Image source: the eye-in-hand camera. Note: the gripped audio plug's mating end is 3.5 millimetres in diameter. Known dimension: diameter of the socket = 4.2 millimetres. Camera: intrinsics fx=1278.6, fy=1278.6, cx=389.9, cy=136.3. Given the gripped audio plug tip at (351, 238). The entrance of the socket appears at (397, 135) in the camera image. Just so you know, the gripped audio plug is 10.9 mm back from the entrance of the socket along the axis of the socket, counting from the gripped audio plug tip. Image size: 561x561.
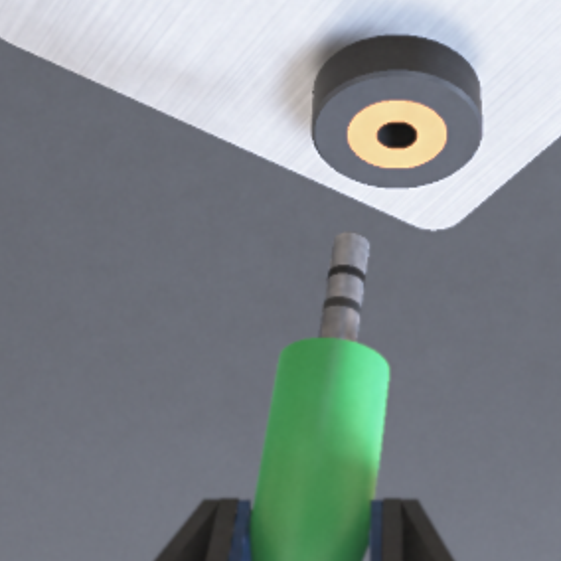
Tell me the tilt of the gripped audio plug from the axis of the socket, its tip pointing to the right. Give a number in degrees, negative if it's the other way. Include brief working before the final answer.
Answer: Tip at (351, 238)
30 mm back along its center line: (308, 538)
If it were straight, that would be at (344, 530)
The difference has a component of 36.0 px to the left
At about 12.32 px/mm, that's 36.0 / 12.32 = 2.9 mm
Its back end leans asin(2.9 / 30) = 6° that way, so its tip points to the right
Answer: 6
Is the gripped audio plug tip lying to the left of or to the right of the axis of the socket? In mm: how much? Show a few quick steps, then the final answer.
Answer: Tip at (351, 238), socket at (397, 135)
Gap along the axis ≈ 10.9 mm
Pushed straight in, it lands at (354, 155)
Its miss has a component of 42.7 px to the left
Scale that way ≈ 9.84 px/mm
Offset = 42.7 / 9.84 = 4.3 mm
Answer: Left, 4.3 mm
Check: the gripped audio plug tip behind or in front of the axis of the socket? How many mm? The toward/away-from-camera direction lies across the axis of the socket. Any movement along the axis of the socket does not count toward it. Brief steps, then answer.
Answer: Tip at (351, 238), socket at (397, 135)
Gap along the axis ≈ 10.9 mm
Pushed straight in, it lands at (354, 155)
Its miss has a component of 21.1 px away from the viewer
Scale that way ≈ 6.68 px/mm
Offset = 21.1 / 6.68 = 3.2 mm
Answer: Behind, 3.2 mm
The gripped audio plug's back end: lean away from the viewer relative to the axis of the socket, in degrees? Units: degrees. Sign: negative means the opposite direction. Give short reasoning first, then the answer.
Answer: If it were straight, the gripped audio plug would be seen about 51° from end-on
It's seen about 55° from end-on
Its back end leans 55 - 51 = 4° away from the viewer, so its tip points toward the viewer
Answer: 4
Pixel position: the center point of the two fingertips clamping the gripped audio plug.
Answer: (311, 527)
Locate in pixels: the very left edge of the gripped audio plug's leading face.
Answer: (339, 237)
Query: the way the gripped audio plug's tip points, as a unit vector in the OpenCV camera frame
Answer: [0.10, -0.77, 0.64]
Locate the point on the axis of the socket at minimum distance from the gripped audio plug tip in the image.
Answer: (397, 218)
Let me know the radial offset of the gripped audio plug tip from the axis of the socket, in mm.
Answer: 5.4 mm
